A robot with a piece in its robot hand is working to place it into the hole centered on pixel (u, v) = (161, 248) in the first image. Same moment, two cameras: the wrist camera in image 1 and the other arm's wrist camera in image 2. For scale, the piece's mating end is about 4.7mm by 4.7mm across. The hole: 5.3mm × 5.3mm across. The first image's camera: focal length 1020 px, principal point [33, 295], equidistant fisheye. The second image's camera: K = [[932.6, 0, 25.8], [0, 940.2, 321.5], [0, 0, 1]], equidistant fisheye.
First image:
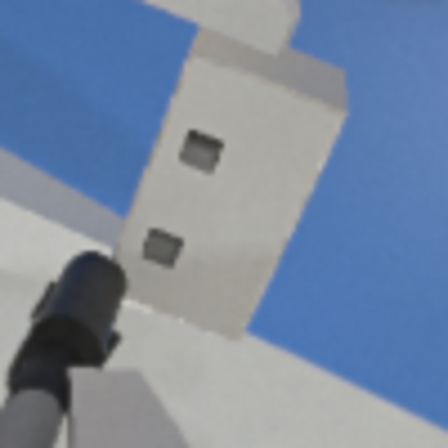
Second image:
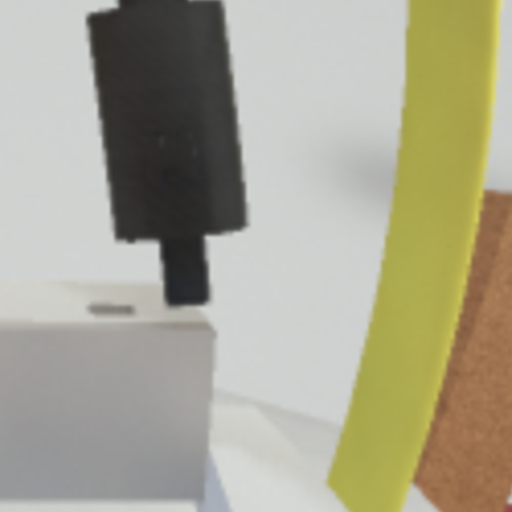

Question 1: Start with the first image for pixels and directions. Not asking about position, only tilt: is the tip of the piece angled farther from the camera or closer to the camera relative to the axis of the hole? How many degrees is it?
Farther, 8°
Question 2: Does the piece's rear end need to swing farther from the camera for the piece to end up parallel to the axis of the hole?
Yes
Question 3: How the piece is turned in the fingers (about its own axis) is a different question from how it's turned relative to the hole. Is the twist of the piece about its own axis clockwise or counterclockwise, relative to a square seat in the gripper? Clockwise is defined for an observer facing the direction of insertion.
Clockwise
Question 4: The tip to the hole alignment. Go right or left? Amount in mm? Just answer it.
Right, 7.7 mm
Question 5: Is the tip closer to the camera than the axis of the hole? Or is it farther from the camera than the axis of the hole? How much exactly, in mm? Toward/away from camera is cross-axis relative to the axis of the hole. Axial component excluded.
Farther, 7.2 mm
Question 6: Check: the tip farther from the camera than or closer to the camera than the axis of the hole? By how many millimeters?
Farther, 7.2 mm
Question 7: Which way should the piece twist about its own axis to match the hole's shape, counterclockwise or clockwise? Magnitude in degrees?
Unclear from this view: somewhere between 17° clockwise and 15° counterclockwise. A closer look or another angle would help.
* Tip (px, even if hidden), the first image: [93, 278]
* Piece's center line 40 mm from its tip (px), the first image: [35, 406]
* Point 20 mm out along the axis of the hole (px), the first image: [138, 318]
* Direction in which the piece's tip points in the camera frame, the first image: [0.21, -0.36, 0.91]
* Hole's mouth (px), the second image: [112, 309]
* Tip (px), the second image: [188, 300]
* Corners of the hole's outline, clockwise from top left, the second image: [87, 304], [133, 304], [138, 315], [90, 314]
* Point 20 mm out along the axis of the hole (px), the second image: [116, 127]
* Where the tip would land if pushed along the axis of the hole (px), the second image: [187, 327]
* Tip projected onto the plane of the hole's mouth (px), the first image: [97, 269]
